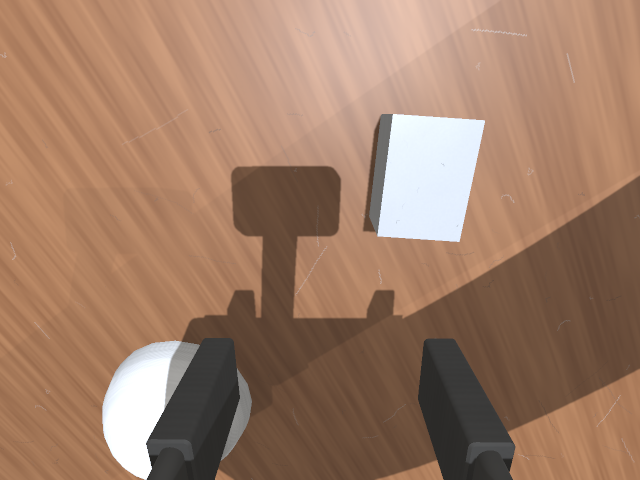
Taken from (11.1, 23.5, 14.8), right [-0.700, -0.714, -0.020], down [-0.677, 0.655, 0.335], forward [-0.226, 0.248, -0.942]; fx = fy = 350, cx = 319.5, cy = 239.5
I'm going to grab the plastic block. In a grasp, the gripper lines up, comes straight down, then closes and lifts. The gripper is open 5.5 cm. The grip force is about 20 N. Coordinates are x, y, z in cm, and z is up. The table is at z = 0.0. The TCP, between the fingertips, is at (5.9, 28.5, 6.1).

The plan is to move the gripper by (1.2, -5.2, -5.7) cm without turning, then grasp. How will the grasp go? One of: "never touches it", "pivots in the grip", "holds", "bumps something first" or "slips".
holds

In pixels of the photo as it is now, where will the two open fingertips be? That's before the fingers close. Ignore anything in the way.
(331, 185) and (465, 184)

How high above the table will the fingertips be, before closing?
0.4 cm

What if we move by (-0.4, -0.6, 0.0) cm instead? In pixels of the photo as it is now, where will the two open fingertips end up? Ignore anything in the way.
(259, 365) and (443, 366)

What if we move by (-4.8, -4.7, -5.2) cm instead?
(418, 292) and (544, 292)

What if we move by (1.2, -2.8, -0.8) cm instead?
(275, 272) and (462, 272)

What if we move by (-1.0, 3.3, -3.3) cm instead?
(222, 375) and (353, 375)

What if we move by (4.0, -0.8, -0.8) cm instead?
(158, 253) and (346, 252)

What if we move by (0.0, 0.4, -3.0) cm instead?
(249, 321) and (392, 321)

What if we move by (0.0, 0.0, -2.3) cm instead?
(252, 326) and (403, 326)
